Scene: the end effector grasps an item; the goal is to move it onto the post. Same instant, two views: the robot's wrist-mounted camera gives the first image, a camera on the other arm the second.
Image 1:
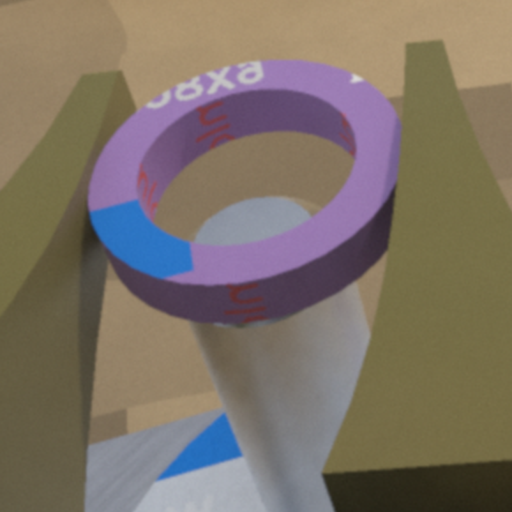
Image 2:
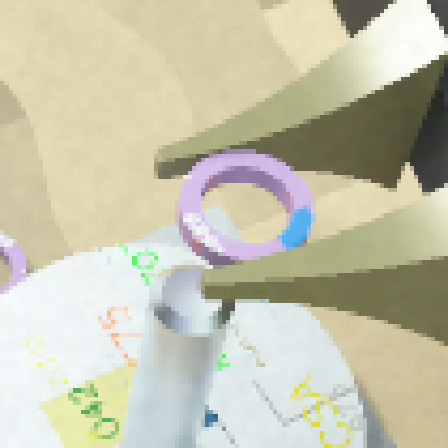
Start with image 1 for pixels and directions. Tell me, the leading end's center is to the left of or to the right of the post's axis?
Right

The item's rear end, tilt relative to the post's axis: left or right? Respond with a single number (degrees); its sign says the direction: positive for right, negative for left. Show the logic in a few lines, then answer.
Leading end at x=260, y=205
10 mm back along its center line: x=224, y=94
If it were straight, that would be at x=224, y=93
The difference has a component of 0.2 px right
At about 16.3 px/mm, that's 0.2 / 16.3 = 0.0 mm
Its rear end leans asin(0.0 / 10) = 0° that way
Answer: 0

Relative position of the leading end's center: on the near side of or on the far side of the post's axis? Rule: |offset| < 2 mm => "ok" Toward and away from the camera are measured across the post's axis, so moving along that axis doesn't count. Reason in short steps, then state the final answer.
Image 1: leading end at x=260, y=205, post at x=253, y=242
Image 2: leading end at x=242, y=220, post at x=193, y=292
Let g be the gap along the axis, d the offset away from image 1's camera, and s the offset to the right in image 1
s ≈ 1.3 mm
In image 1 it looks 2.2 mm out along the axis: 0.71 g + 0.7 d - 0.01 s = 2.2
In image 2 it looks 12.6 mm out along the axis: 0.56 g - 0.61 d + 0.56 s = 12.6
Solving: g = 11.7 mm, d = -8.7 mm
Answer: Near side

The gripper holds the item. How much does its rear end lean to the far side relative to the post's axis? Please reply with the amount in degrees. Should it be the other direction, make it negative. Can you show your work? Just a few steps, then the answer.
Leading end at x=260, y=205
10 mm back along its center line: x=224, y=94
If it were straight, that would be at x=224, y=93
The difference has a component of 1.0 px to the near side
At about 9.94 px/mm, that's 1.0 / 9.94 = 0.1 mm
Its rear end leans asin(0.1 / 10) = 1° that way, so its leading end points to the far side
Answer: -1
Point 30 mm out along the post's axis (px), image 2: x=219, y=178
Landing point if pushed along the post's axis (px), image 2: x=231, y=262
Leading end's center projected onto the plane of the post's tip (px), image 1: x=295, y=315

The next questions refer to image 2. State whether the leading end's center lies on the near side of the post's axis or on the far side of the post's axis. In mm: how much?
Far side, 7.4 mm

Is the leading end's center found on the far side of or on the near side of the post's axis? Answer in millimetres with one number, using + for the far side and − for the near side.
7.4
